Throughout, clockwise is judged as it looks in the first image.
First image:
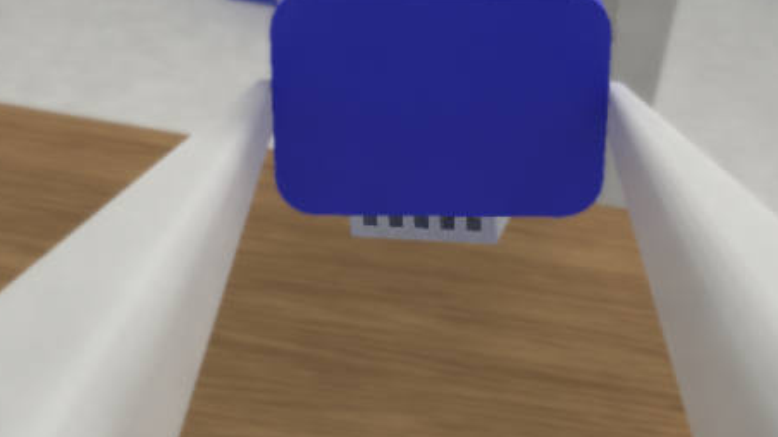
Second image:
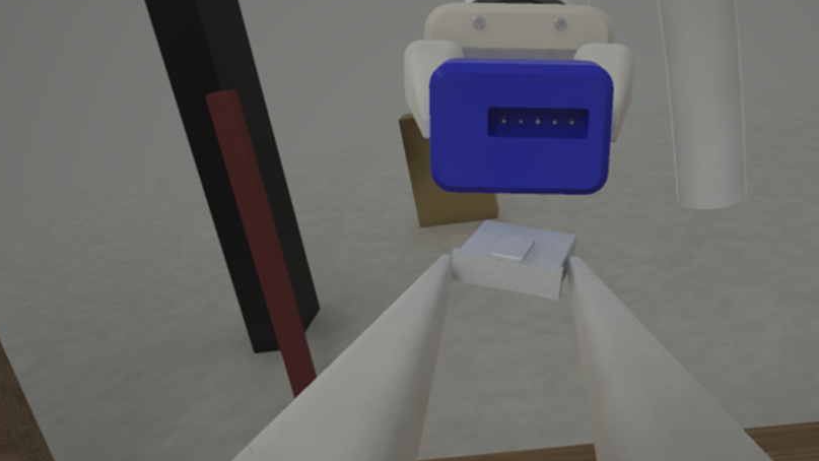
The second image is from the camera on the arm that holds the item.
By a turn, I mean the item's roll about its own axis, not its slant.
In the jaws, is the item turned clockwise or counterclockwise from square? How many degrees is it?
Counterclockwise, 4°

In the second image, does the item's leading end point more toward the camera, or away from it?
Away
